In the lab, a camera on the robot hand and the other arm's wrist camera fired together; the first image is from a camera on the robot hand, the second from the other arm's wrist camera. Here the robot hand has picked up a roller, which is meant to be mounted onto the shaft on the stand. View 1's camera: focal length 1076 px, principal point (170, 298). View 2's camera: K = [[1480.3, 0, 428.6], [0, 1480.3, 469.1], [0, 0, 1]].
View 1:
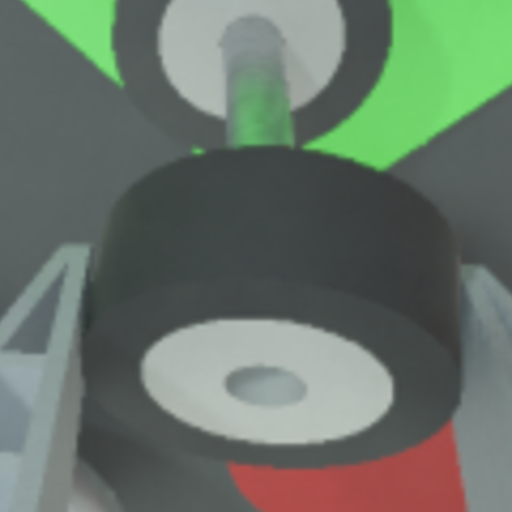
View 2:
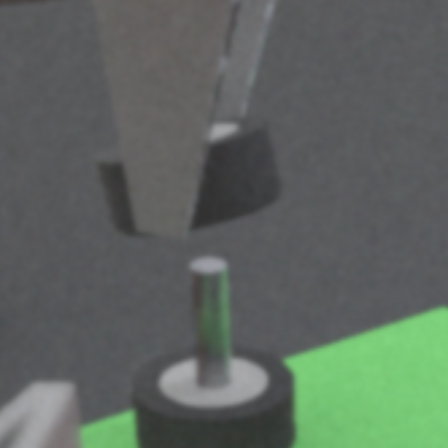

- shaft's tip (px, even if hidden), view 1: (263, 175)
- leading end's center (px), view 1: (277, 257)
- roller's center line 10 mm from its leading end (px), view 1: (268, 357)
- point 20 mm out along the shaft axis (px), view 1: (277, 330)
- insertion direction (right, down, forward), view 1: [0.01, -0.69, 0.72]
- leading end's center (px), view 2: (199, 211)
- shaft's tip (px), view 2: (208, 265)
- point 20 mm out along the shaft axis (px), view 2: (202, 156)
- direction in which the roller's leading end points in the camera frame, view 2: [0.18, 0.91, 0.38]
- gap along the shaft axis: 10.3 mm
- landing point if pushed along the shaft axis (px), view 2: (202, 266)
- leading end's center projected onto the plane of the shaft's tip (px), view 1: (270, 183)
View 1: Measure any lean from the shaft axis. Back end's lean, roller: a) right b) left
b
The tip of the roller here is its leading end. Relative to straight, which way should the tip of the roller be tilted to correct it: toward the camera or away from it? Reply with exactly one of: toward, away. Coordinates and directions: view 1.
away
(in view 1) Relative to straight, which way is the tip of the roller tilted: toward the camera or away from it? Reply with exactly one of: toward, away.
toward
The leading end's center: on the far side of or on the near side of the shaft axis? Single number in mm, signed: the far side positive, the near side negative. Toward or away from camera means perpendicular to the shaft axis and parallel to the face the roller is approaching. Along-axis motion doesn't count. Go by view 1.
1.0
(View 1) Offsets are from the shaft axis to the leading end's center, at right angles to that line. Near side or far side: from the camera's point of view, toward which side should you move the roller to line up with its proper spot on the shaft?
Near side
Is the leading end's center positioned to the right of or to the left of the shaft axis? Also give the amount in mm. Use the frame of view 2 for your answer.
1.1 mm left
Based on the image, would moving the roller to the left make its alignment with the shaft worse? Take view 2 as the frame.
Yes
